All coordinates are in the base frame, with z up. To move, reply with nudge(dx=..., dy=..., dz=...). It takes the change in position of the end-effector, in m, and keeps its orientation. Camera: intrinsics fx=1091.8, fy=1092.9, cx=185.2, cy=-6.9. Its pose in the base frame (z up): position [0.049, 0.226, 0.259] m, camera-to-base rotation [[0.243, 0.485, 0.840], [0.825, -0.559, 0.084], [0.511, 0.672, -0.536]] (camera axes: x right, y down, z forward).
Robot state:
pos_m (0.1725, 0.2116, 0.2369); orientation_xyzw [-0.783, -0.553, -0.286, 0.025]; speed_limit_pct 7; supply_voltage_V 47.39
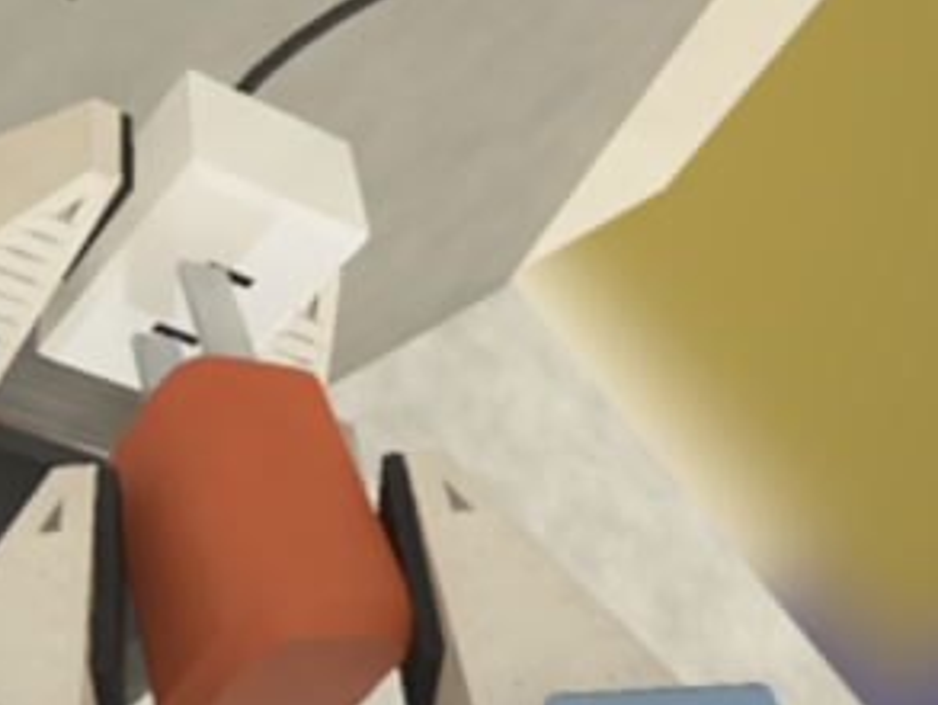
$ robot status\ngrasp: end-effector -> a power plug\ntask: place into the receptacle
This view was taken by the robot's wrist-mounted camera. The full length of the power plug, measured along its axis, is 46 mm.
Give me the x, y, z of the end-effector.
(0.1725, 0.2116, 0.2369)
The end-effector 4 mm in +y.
nudge(dx=0.0000, dy=0.0040, dz=0.0000)
